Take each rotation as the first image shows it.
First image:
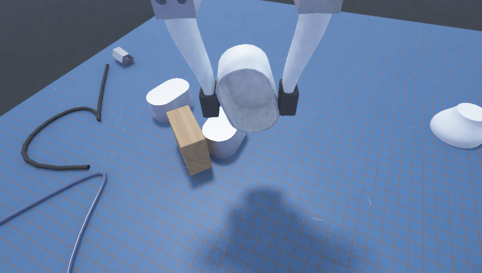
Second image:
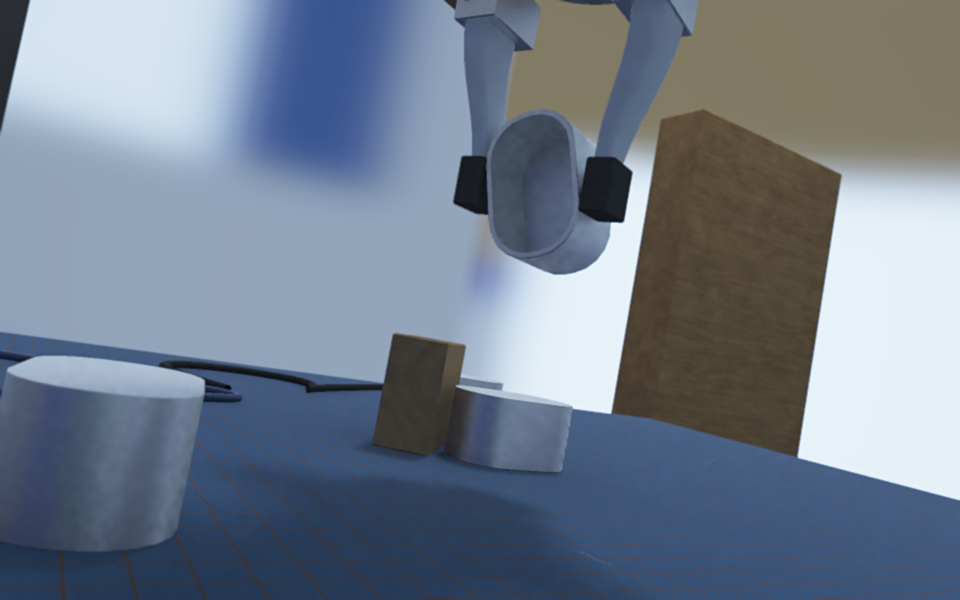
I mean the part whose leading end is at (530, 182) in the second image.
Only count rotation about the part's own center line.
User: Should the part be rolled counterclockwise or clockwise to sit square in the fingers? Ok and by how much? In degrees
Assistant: clockwise, 15.9°
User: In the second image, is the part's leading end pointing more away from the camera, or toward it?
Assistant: toward
